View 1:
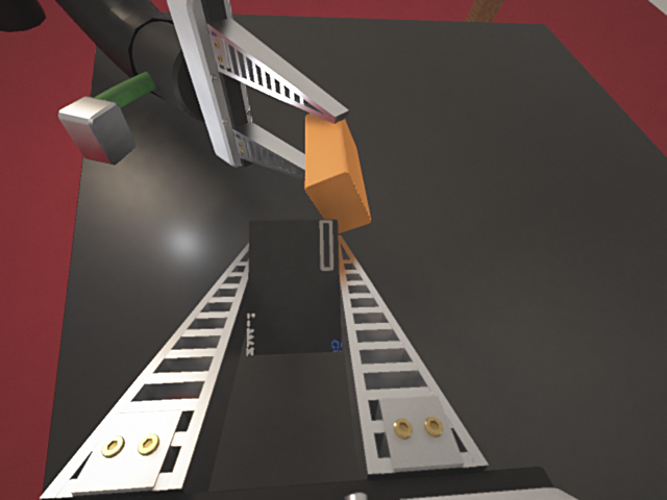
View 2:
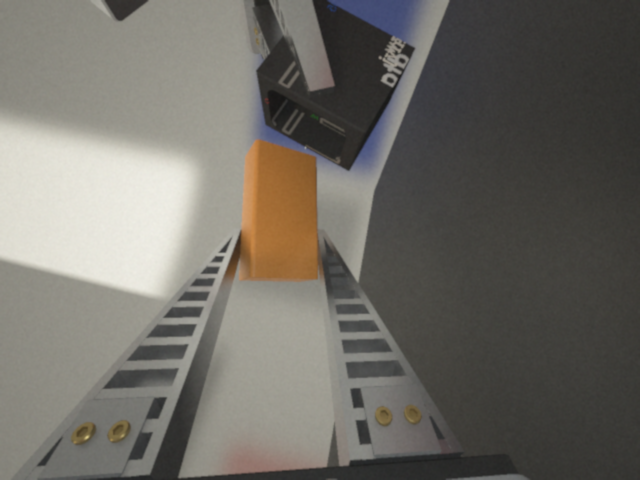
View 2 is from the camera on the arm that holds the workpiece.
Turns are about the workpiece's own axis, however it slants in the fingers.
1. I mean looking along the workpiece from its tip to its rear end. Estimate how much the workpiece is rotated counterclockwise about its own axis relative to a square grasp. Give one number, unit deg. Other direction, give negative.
26

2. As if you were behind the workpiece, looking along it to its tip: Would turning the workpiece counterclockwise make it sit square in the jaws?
yes

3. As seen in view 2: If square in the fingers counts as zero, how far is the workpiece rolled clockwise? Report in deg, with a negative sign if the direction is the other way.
26
